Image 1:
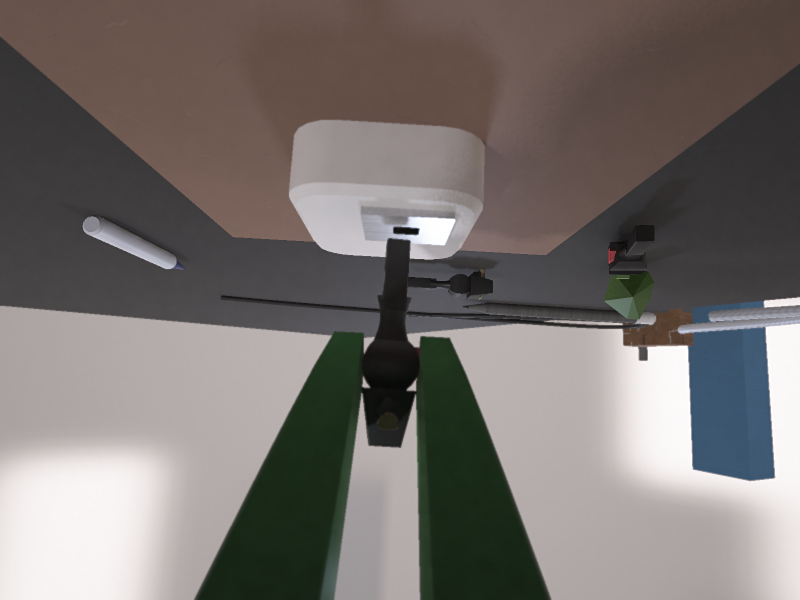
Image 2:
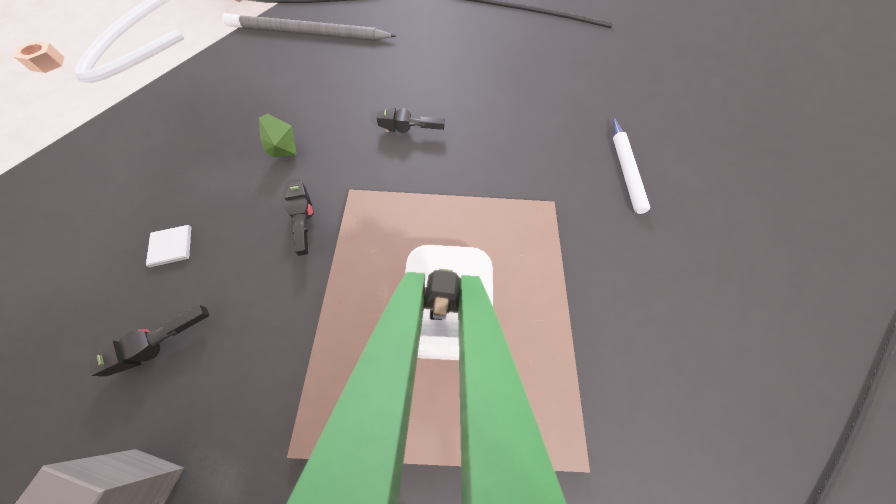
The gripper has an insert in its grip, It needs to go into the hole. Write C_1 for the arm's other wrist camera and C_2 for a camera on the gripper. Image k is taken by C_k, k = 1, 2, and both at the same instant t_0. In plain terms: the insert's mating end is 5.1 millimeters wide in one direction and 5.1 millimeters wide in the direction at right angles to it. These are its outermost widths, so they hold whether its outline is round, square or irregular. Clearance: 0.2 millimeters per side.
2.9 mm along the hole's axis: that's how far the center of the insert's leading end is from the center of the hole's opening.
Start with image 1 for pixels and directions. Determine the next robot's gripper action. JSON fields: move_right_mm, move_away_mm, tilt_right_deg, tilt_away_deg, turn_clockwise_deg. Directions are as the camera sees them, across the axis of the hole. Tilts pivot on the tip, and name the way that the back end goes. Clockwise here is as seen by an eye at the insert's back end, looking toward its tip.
{"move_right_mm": 1.6, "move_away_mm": 0.6, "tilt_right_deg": 1, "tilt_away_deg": 2, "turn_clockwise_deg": -4}
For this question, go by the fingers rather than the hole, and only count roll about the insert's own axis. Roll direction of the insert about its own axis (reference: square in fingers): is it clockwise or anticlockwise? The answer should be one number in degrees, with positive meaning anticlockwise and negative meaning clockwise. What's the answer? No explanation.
-4
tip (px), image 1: (398, 242)
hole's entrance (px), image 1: (406, 231)
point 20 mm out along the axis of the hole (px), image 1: (401, 320)
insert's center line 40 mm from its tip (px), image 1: (385, 429)
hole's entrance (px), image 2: (436, 313)
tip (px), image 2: (440, 312)
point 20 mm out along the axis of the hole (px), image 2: (436, 299)
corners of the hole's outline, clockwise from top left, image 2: (430, 306), (443, 307), (442, 319), (429, 319)
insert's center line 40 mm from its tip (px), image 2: (443, 284)
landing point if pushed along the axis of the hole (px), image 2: (440, 314)
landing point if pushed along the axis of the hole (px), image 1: (399, 229)
